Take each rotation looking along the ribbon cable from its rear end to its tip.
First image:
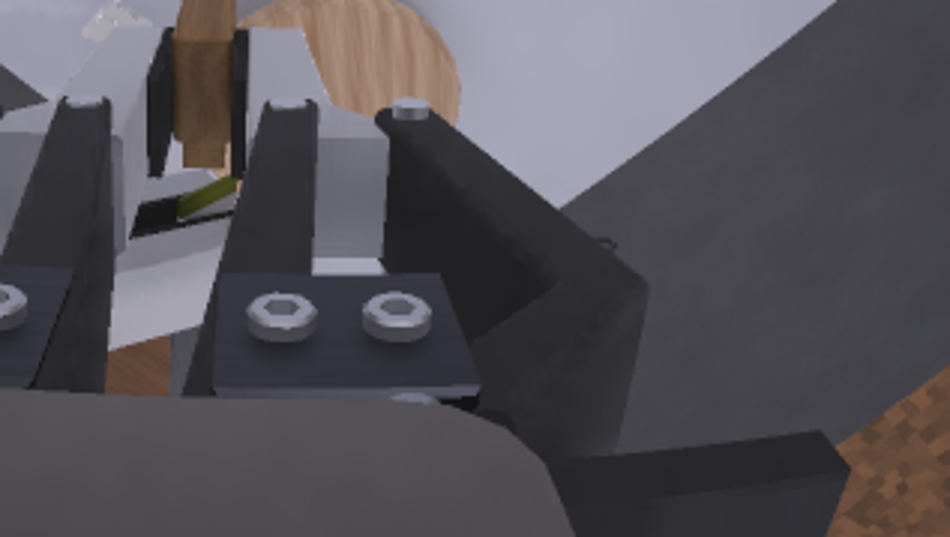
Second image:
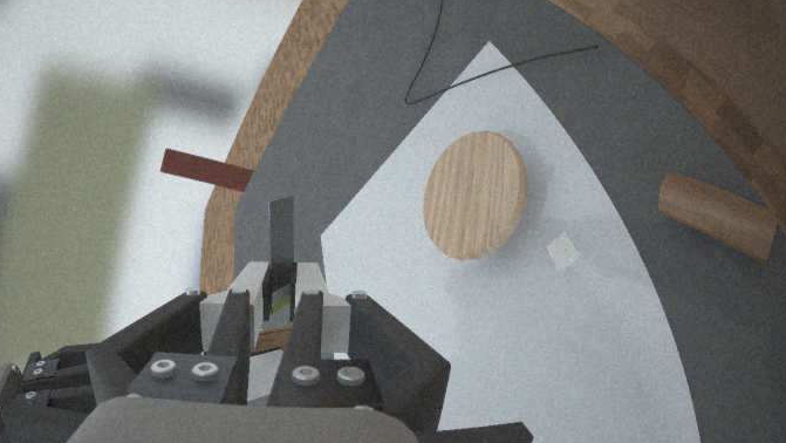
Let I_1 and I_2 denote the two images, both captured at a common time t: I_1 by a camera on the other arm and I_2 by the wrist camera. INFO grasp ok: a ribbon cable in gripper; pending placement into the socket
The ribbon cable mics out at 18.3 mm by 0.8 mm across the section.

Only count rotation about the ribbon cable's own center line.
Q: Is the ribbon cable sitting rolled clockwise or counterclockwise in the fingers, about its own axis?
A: clockwise

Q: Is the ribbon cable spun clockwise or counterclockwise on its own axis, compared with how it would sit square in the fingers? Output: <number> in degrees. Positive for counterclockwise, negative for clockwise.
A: -30
